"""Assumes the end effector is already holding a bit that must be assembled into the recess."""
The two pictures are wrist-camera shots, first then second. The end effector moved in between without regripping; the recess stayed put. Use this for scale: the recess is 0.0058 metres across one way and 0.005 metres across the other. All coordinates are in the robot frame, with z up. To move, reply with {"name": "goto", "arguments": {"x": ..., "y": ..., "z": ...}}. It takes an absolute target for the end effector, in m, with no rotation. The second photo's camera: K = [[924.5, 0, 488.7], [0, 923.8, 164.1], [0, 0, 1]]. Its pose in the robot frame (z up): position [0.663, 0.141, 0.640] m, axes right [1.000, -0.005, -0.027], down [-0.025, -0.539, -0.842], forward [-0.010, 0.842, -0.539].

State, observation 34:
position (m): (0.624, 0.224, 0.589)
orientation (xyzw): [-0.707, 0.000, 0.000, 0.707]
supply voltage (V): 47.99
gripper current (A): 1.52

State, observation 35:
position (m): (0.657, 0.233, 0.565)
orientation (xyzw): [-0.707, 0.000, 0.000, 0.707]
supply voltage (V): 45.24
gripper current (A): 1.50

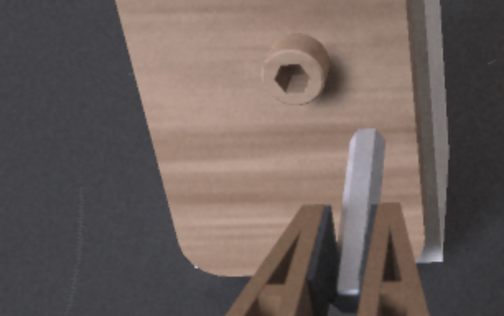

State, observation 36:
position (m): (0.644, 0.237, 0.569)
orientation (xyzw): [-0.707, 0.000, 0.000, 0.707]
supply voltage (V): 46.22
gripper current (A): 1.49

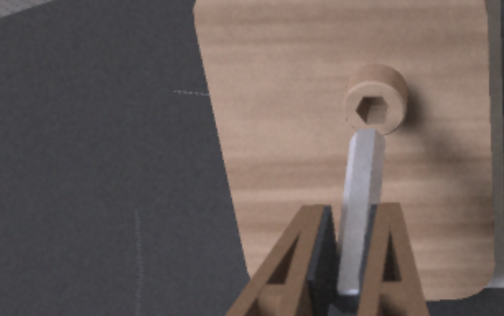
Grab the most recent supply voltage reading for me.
46.22 V

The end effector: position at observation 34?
(0.624, 0.224, 0.589)

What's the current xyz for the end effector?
(0.644, 0.237, 0.569)

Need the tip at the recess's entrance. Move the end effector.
{"name": "goto", "arguments": {"x": 0.644, "y": 0.246, "z": 0.569}}
